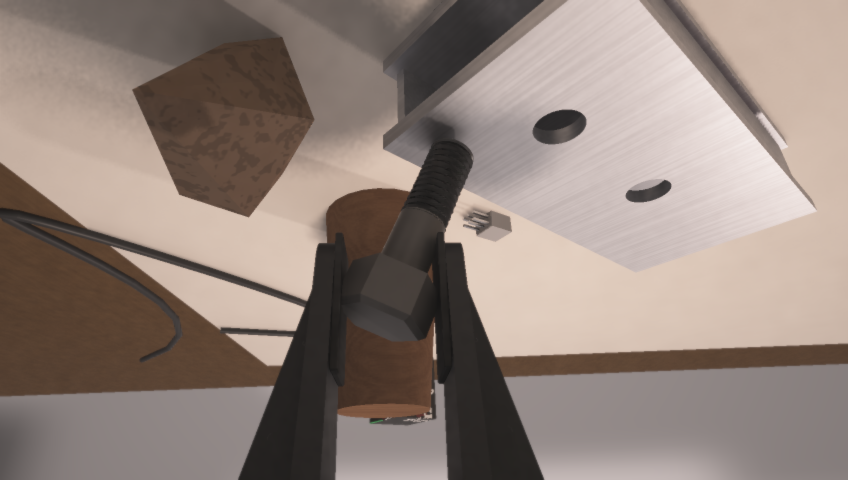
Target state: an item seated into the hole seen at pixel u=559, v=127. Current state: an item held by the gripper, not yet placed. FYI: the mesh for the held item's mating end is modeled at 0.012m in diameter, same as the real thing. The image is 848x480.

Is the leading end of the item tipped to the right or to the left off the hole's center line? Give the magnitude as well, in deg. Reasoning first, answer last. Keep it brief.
Leading end at (453, 153)
50 mm back along its center line: (377, 322)
If it were straight, that would be at (467, 341)
The difference has a component of 81.8 px to the left
At about 4.55 px/mm, that's 81.8 / 4.55 = 18.0 mm
Its back end leans asin(18.0 / 50) = 21° that way, so its leading end points to the right
=> Right, 21°

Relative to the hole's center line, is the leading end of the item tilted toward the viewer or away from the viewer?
Away

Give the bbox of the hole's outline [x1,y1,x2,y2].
[532, 109, 586, 144]

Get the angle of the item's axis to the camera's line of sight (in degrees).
51°

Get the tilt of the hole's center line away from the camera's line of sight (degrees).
52°

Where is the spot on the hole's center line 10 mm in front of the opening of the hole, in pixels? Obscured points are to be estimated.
(565, 160)

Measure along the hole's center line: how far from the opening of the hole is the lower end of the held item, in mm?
2.3 mm

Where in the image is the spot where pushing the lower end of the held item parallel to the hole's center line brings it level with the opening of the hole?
(452, 146)
